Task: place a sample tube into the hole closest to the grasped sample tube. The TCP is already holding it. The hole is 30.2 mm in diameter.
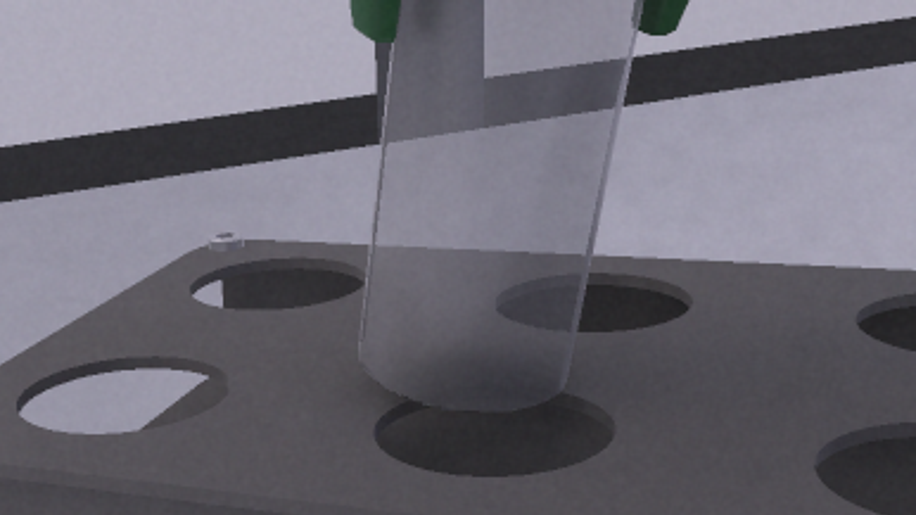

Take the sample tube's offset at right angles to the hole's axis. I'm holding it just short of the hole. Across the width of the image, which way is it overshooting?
To the left.

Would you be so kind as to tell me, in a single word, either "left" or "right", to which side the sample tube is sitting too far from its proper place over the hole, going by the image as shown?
left

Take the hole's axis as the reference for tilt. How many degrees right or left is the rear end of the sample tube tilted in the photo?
9° right.

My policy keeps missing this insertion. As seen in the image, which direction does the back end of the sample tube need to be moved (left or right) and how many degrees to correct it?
Left, 9 degrees

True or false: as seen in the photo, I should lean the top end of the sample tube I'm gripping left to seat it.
True

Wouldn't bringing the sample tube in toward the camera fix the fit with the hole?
Yes

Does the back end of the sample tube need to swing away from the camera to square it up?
Yes

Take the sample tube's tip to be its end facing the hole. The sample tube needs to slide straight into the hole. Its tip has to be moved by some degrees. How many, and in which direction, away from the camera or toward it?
5 degrees, toward the camera.

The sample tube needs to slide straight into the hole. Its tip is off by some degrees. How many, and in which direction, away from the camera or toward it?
5 degrees, away from the camera.
